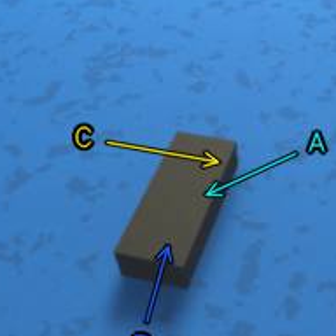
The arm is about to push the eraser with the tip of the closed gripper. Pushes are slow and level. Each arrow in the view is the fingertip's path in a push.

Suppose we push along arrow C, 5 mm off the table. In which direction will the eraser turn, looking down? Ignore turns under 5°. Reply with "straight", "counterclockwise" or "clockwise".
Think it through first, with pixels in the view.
The push goes from [106, 142] to [218, 162].
In the view, it goes mostly right.
The center of mass is at [181, 204].
The push's line passes above the center of mass.
Pushing right, above the center of mass, turns it clockwise.
Answer: clockwise
